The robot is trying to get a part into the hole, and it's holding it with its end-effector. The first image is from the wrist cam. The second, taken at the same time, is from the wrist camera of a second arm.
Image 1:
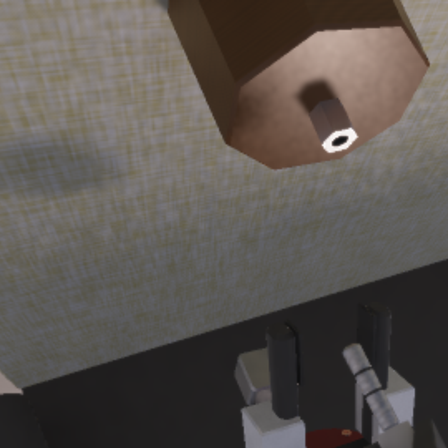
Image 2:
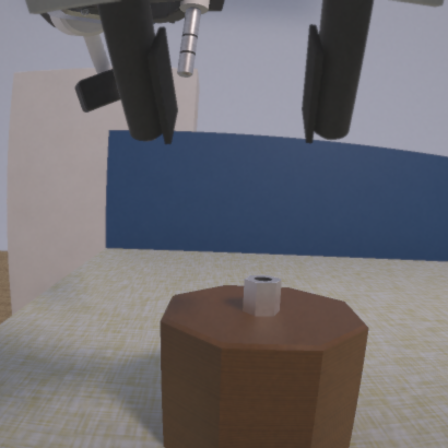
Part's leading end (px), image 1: x=350, y=346
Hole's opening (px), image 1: x=340, y=140
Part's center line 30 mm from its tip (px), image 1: x=392, y=428
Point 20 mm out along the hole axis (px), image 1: x=361, y=188
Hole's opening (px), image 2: x=263, y=279
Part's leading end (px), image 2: x=184, y=75
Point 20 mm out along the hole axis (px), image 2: x=266, y=226
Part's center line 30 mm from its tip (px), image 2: x=193, y=9
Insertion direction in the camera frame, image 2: [-0.06, 0.98, 0.19]
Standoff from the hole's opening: 78.0 mm
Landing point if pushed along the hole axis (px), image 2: x=175, y=269
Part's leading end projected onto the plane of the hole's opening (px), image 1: x=255, y=134
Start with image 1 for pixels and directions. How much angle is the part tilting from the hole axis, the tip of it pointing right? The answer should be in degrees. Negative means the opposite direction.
-3.0
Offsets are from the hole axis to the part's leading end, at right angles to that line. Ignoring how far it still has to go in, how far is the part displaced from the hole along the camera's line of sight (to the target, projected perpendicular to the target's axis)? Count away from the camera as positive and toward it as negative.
-25.5 mm
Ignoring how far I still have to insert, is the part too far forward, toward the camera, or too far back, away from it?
It's too far forward.
